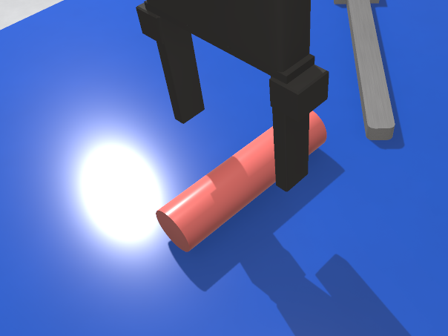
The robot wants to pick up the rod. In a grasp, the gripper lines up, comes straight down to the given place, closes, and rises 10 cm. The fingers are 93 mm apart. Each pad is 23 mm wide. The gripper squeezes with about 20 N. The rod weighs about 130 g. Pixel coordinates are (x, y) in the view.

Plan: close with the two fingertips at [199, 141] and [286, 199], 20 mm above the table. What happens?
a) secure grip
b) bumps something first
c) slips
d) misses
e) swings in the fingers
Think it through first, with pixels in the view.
Way in: clear.
The fingers overlap it by 16 mm from their tips.
Width at the pads: 35 mm
Once gripped, the pads press on it about 10° from head-on.
Weight: about 130 g
Center of mass: [246, 174], 1 mm horizontally from the middle of where it's gripped
The pads can hold that.
Answer: a
